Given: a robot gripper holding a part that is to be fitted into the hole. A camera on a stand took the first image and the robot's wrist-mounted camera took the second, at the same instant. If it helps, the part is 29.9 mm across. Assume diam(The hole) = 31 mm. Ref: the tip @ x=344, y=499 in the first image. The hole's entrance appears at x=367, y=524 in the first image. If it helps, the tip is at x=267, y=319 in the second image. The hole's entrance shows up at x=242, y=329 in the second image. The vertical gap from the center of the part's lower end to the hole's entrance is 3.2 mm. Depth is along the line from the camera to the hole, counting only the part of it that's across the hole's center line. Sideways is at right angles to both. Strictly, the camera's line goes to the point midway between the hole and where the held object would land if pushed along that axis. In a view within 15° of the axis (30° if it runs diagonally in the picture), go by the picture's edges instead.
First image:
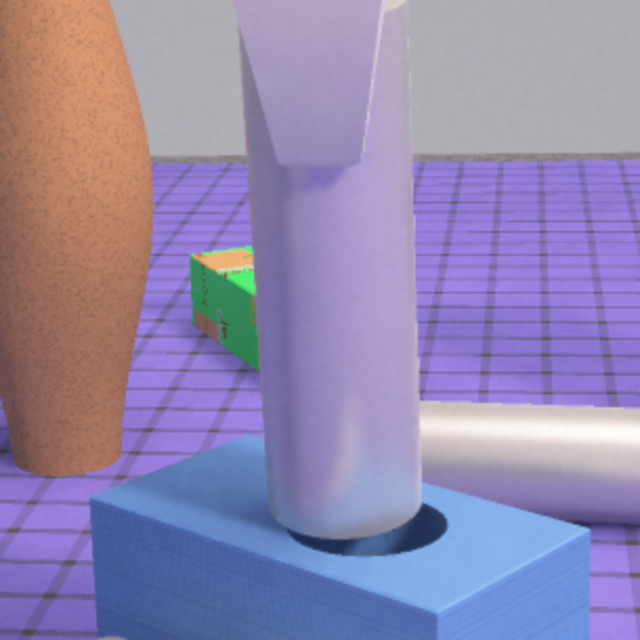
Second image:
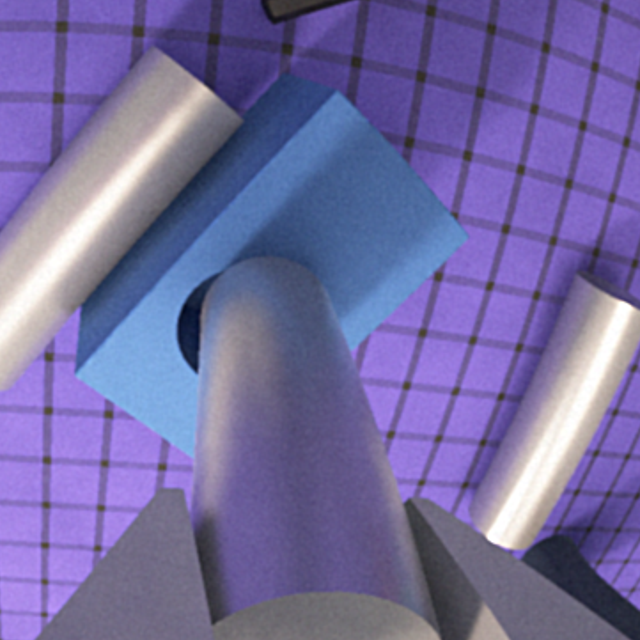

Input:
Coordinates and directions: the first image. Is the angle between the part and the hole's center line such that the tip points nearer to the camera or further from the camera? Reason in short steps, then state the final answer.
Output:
If it were straight, the part would be seen about 69° from end-on
It's seen about 61° from end-on
Its rear end leans 69 - 61 = 8° nearer to the camera, so its tip points further from the camera
Final answer: further
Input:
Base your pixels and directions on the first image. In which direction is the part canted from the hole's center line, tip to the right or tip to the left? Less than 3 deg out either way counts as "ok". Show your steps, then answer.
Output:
Tip at x=344, y=499
50 mm back along its center line: x=333, y=260
If it were straight, that would be at x=338, y=249
The difference has a component of 4.5 px to the left
At about 5.38 px/mm, that's 4.5 / 5.38 = 0.8 mm
Its rear end leans asin(0.8 / 50) = 1° that way, so its tip points to the right
Final answer: ok
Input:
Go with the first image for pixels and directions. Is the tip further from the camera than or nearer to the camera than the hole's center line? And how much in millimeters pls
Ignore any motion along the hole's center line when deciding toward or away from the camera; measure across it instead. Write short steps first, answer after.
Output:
The first image: tip at x=344, y=499, hole at x=367, y=524
The second image: tip at x=267, y=319, hole at x=242, y=329
Let g be the gap along the axis, d the offset away from the first image's camera, and s the offset to the right in the first image
s ≈ -4.2 mm
In the first image it looks 4.8 mm out along the axis: 0.93 g + 0.38 d = 4.8
In the second image it looks 6.2 mm across the axis (right is positive): 0.92 d - 0.39 s = 6.2
Solving: g = 3.1 mm, d = 5.0 mm
Final answer: further, 5.0 mm
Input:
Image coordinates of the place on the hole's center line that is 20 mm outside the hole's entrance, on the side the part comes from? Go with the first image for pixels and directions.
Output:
x=364, y=425
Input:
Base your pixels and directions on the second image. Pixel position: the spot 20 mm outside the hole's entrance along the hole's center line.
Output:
x=258, y=371
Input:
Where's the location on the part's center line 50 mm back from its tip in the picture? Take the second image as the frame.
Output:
x=286, y=440
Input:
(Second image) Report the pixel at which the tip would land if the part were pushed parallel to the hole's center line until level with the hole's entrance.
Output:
x=264, y=313
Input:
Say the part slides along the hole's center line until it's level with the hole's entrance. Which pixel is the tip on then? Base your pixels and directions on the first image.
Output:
x=345, y=515
